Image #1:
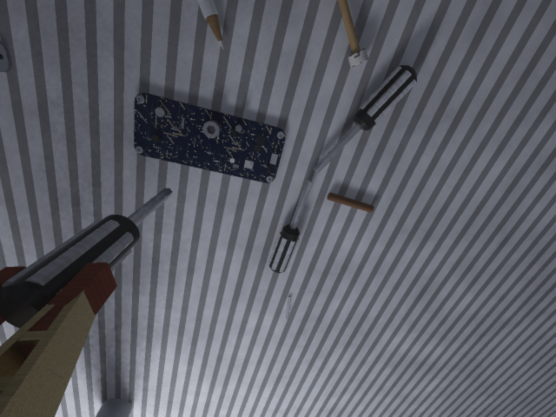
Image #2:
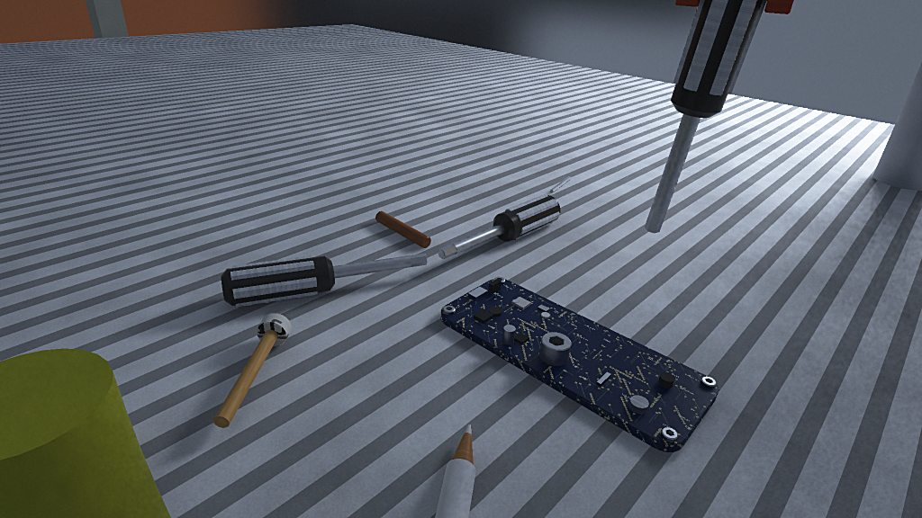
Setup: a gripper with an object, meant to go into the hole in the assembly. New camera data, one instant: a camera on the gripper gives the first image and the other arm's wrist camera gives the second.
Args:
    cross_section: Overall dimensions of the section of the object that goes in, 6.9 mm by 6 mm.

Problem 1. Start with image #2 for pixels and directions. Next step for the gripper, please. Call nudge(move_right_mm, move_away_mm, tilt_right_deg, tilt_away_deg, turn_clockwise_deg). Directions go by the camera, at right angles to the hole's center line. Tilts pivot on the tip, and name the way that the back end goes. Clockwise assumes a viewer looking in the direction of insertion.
nudge(-31.2, -32.0, -5, 1, 15)
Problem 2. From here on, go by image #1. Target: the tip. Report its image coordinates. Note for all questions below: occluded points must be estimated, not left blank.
x=168, y=191
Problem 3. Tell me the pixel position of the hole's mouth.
x=211, y=129
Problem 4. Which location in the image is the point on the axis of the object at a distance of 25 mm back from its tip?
x=151, y=205
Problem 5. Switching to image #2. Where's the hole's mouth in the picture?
x=556, y=340
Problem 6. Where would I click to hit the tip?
x=651, y=230
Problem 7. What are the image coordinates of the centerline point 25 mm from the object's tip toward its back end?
x=669, y=179
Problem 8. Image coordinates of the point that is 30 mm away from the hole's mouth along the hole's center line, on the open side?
x=565, y=285
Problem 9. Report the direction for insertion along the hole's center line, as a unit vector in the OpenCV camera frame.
[-0.05, 0.87, 0.49]
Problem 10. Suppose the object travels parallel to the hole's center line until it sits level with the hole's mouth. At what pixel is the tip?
x=629, y=318
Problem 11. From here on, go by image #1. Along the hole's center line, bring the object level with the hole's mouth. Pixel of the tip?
x=186, y=171
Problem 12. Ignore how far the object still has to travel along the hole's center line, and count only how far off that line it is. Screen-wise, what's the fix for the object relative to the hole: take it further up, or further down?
Take it further up on the screen.
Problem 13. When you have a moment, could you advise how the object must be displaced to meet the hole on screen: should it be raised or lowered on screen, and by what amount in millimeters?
Raised, 36.4 mm
